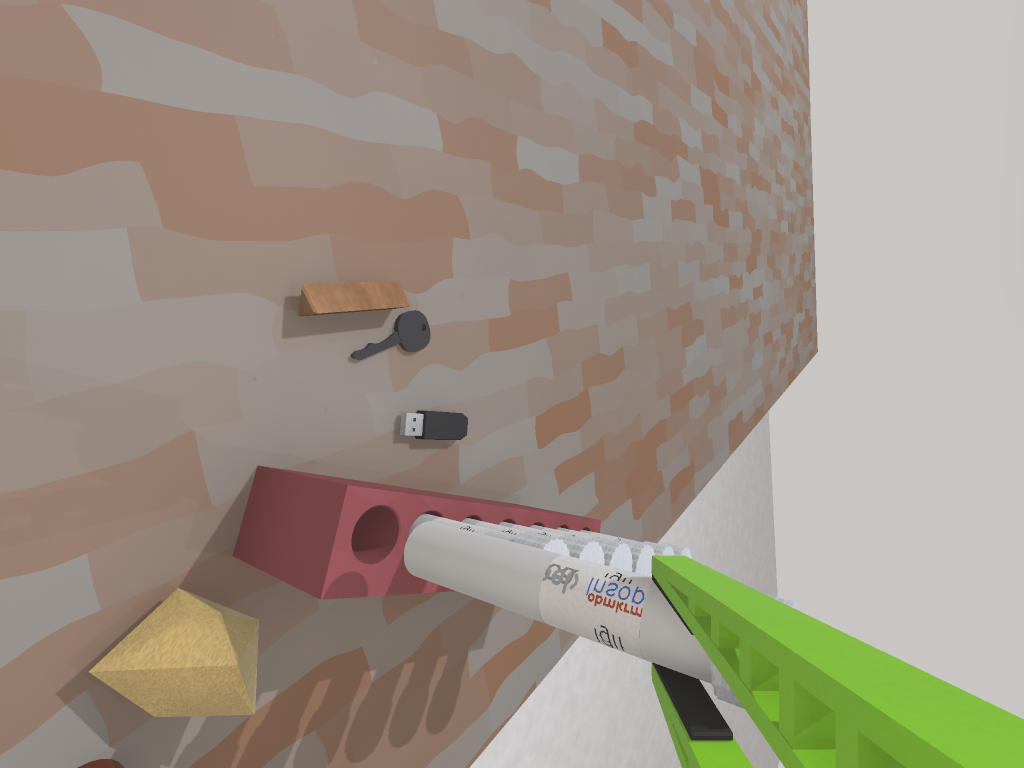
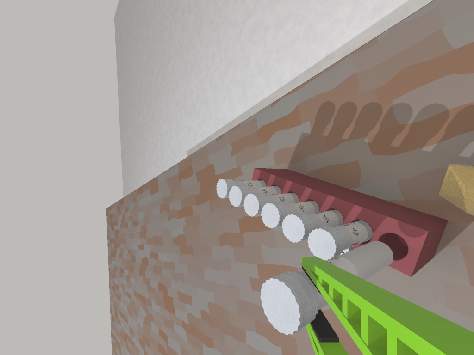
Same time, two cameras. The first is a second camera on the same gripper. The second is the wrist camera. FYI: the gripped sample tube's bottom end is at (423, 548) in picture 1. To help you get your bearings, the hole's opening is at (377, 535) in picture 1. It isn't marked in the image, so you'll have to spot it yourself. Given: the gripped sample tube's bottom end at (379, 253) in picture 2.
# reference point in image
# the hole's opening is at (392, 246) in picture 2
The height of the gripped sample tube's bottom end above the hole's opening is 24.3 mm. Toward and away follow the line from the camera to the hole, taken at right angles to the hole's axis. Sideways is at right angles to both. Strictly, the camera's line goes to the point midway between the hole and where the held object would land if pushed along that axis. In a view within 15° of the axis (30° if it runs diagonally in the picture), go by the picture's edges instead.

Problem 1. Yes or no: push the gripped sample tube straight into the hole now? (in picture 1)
Yes. It's lined up and straight, so guide it straight in.
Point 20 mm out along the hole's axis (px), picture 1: (414, 546)
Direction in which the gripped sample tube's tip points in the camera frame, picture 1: [-0.78, 0.00, 0.62]
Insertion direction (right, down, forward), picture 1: [-0.78, 0.00, 0.62]
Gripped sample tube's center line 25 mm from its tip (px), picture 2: (363, 261)
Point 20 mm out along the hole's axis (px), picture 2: (381, 251)
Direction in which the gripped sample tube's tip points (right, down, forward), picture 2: [0.78, 0.00, 0.62]
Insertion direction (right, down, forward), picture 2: [0.78, 0.00, 0.62]
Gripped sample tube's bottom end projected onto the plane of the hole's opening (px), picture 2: (392, 246)
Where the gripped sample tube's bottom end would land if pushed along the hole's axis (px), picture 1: (377, 534)
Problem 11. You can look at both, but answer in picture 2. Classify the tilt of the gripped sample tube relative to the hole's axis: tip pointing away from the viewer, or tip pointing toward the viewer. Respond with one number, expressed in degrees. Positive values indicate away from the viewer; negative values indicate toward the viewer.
0
